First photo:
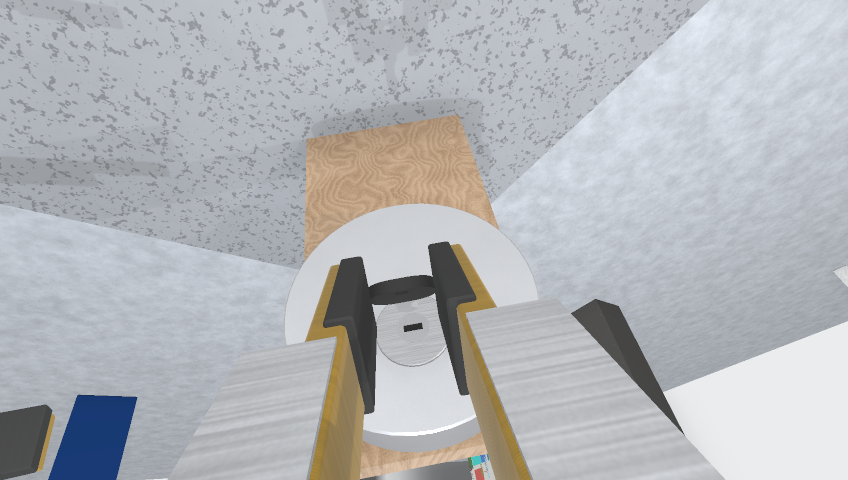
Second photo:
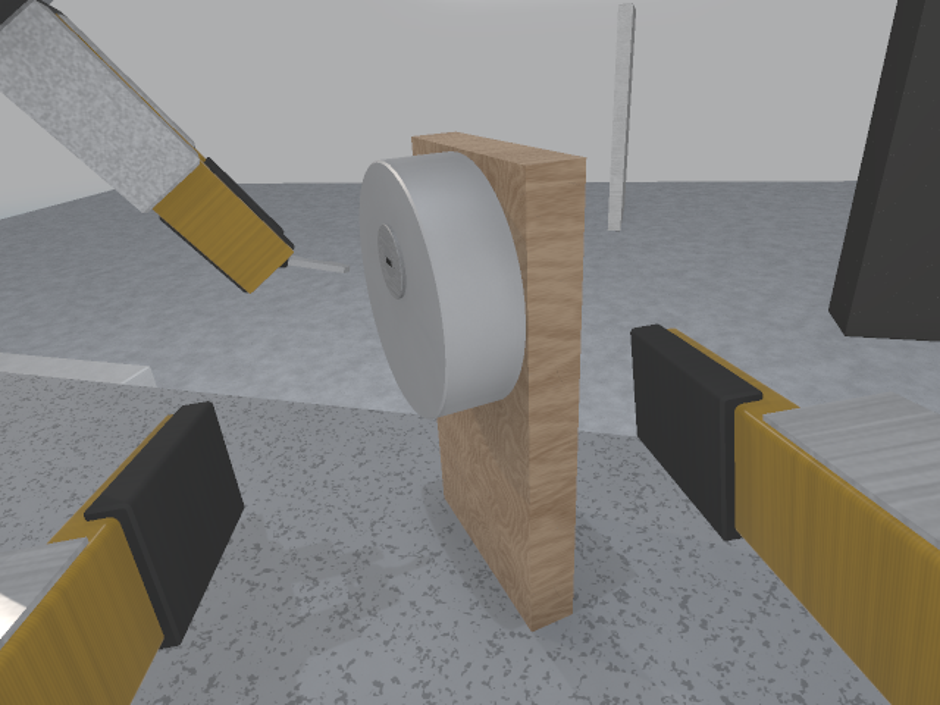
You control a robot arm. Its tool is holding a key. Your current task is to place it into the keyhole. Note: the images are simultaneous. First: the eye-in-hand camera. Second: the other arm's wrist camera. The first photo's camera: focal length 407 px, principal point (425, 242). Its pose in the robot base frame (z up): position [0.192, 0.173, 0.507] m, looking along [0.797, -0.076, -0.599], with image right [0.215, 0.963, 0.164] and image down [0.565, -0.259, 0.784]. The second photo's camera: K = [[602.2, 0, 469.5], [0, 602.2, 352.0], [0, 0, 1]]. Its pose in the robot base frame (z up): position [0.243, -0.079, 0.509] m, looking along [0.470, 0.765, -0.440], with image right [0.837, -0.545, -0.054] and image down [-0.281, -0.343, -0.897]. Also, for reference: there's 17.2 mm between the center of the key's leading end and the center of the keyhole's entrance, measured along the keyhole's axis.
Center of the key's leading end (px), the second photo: (348, 268)
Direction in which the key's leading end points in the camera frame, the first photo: [0.02, 0.30, 0.95]
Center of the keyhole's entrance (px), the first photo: (413, 327)
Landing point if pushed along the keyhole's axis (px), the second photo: (388, 261)
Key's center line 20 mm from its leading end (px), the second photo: (299, 261)
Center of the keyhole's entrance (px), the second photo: (389, 262)
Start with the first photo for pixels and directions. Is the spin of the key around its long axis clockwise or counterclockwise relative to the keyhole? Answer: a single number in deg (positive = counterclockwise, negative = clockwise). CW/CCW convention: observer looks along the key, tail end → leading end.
0
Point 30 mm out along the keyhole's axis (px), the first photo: (405, 290)
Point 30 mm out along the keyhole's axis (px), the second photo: (317, 274)
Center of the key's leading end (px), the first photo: (409, 308)
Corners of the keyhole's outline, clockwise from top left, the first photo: (403, 325), (421, 322), (423, 328), (404, 332)
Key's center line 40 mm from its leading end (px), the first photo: (400, 287)
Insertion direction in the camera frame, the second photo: [0.91, -0.23, 0.35]
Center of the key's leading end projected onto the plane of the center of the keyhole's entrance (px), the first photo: (413, 327)
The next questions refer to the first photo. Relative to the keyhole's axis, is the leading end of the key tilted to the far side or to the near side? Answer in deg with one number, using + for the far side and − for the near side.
+19
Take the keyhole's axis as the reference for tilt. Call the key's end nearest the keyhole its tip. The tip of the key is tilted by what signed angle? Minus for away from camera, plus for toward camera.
-19°
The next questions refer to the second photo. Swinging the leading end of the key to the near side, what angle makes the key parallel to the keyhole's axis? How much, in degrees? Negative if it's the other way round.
+7
